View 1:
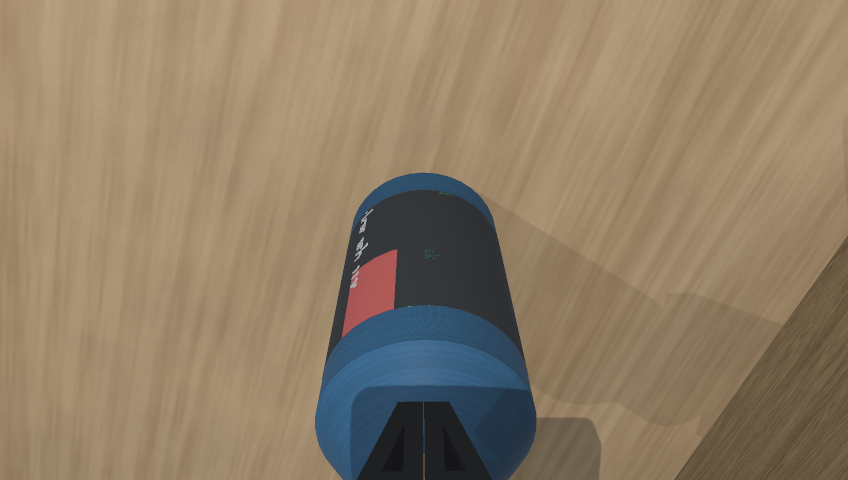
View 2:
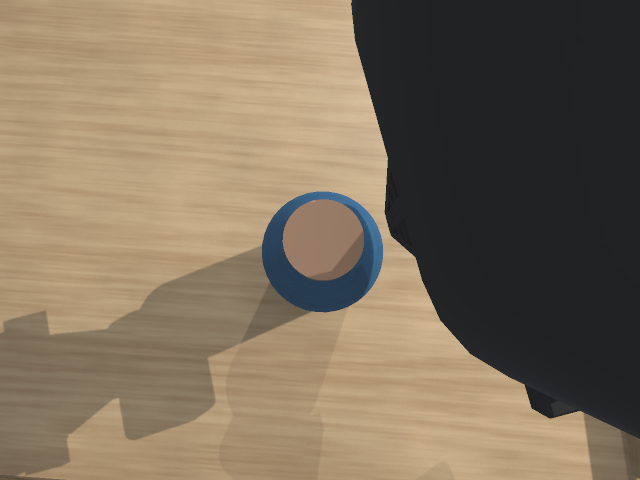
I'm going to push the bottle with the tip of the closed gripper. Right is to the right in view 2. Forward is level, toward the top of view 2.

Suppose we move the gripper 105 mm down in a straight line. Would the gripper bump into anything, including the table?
Yes.
